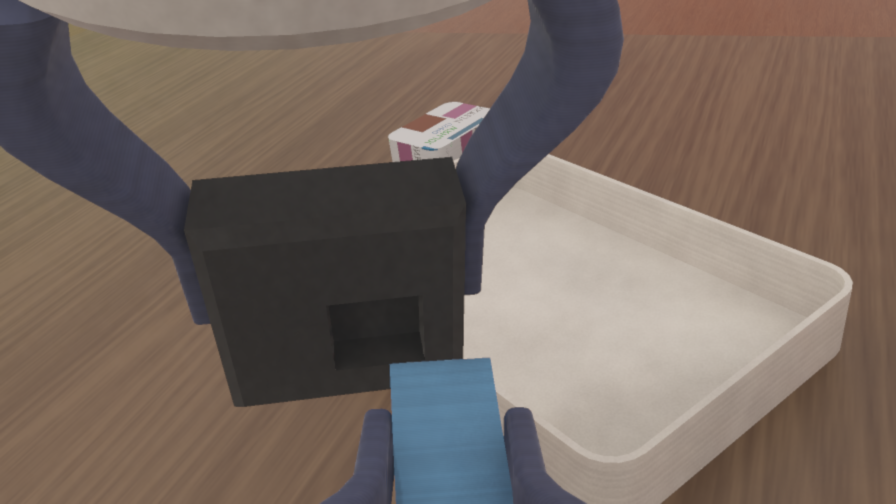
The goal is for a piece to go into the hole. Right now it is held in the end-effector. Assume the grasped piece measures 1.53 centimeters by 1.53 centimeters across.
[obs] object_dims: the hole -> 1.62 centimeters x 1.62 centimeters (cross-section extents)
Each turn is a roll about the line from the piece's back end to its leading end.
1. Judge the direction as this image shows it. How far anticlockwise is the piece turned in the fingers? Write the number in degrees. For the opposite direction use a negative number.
0
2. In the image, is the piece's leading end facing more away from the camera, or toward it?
Away
